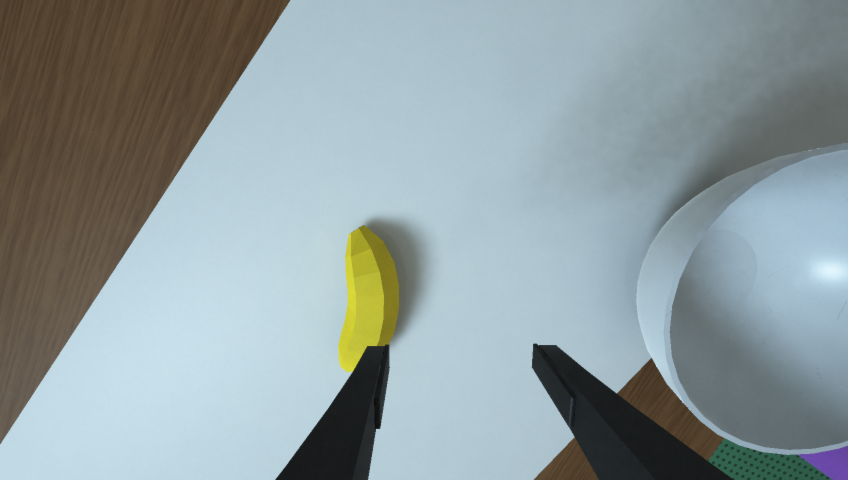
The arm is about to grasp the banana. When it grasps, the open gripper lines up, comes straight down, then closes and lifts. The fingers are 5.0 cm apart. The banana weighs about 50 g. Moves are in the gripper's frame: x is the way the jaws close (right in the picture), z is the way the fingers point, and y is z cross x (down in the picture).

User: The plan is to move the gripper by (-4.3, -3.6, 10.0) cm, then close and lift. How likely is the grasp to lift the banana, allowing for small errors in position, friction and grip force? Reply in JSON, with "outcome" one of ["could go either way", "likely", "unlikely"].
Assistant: {"outcome": "unlikely"}
